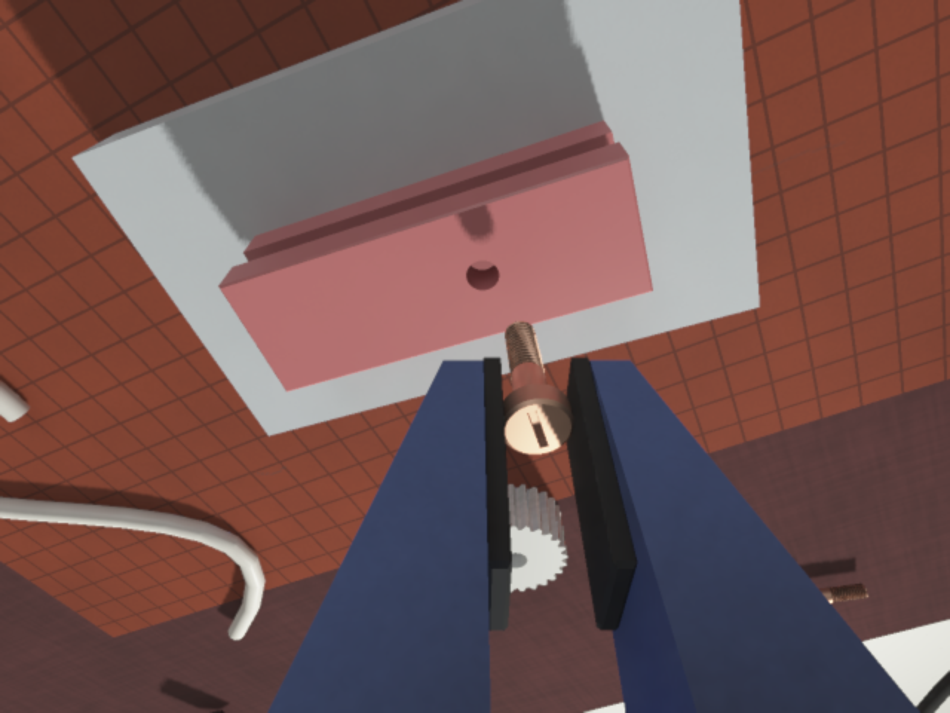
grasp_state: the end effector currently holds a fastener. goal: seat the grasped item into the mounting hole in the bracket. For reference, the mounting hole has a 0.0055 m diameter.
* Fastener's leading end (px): (519, 333)
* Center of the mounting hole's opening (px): (482, 275)
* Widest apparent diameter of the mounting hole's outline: 33 px
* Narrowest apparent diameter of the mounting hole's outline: 30 px
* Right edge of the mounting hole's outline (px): (499, 274)
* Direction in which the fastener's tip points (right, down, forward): [-0.04, -0.57, 0.82]
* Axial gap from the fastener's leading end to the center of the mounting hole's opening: 9 mm
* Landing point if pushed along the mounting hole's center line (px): (516, 305)
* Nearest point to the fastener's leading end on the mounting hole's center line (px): (483, 302)
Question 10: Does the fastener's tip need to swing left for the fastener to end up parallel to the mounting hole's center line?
No
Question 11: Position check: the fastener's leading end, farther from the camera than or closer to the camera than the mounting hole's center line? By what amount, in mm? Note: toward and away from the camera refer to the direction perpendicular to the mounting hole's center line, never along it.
Farther, 6 mm
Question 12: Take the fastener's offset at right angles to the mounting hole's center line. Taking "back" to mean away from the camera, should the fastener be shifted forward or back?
forward
